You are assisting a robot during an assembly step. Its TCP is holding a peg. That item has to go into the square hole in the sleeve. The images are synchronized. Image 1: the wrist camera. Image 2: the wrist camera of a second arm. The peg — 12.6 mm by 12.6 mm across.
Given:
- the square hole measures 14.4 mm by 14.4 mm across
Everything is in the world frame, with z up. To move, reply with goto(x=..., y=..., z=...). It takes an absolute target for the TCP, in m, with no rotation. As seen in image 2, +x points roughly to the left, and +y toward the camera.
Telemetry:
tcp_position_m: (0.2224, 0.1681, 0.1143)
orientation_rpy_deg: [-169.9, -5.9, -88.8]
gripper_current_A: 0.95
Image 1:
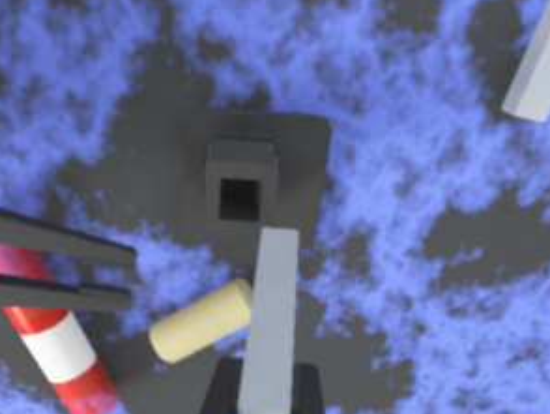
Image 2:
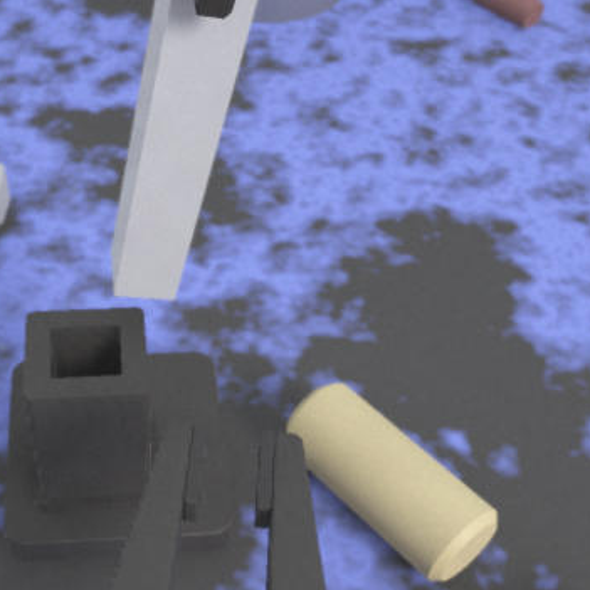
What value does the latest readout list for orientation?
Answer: [-169.9, -5.9, -88.8]

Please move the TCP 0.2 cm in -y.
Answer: goto(x=0.2224, y=0.1661, z=0.1143)

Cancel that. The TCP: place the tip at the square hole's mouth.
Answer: goto(x=0.2347, y=0.1827, z=0.1083)
